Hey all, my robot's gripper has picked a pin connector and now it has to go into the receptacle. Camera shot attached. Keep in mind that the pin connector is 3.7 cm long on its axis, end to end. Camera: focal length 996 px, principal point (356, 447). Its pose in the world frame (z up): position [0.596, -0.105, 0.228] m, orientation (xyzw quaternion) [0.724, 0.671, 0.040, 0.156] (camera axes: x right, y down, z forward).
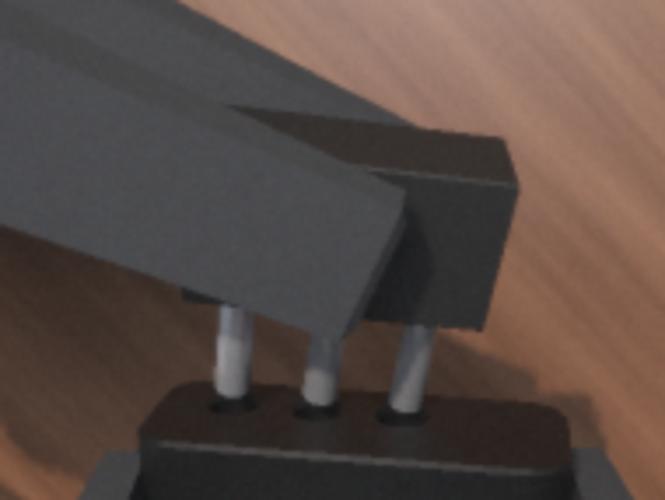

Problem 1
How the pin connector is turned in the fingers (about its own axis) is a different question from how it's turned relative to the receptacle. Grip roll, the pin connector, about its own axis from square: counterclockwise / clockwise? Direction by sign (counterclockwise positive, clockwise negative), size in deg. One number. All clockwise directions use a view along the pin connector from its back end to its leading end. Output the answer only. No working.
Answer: 8.2
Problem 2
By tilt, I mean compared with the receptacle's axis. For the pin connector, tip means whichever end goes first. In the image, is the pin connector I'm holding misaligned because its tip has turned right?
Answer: No
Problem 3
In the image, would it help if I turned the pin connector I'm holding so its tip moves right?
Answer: Yes
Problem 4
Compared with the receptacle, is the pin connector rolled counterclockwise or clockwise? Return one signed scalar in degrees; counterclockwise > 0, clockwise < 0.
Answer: 11.6
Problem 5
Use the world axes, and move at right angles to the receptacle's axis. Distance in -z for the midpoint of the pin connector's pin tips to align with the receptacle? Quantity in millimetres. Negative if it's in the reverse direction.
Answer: 0
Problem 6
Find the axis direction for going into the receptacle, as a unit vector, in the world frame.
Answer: [0.98, -0.13, -0.18]
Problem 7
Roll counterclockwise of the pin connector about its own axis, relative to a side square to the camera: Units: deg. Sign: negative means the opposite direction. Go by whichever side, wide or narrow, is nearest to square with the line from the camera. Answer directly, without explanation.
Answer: 4.7
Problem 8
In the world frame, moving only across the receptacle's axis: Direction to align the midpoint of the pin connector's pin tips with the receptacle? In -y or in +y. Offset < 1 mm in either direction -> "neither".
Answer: neither
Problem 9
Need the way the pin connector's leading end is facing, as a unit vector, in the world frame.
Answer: [0.88, -0.28, -0.38]
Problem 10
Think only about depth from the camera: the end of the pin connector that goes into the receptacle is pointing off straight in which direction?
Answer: Away from the camera
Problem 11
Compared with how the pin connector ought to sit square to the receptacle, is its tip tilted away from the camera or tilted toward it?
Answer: Away from the camera
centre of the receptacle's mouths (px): (316, 409)
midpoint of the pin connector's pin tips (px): (319, 394)
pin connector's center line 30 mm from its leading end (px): (347, 195)
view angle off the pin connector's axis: 52.5°
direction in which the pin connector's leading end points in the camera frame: [-0.13, 0.75, 0.64]
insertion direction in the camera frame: [0.00, 0.89, 0.45]
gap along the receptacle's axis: 2 mm
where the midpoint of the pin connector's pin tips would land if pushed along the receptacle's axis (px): (320, 409)
